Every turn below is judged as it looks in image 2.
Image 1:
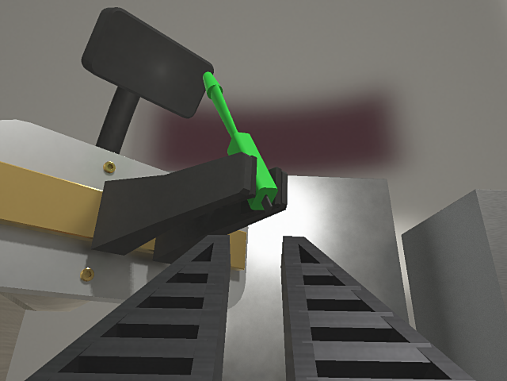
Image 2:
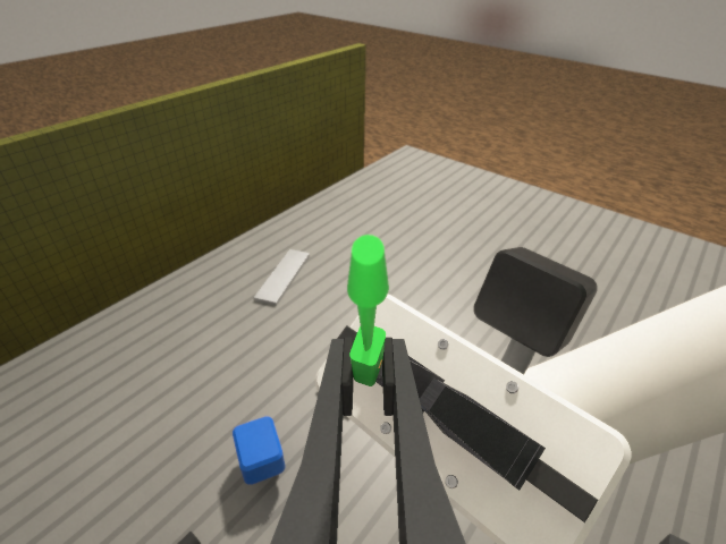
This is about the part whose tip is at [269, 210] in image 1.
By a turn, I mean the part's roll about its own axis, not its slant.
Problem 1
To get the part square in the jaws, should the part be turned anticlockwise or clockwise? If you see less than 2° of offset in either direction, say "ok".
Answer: anticlockwise
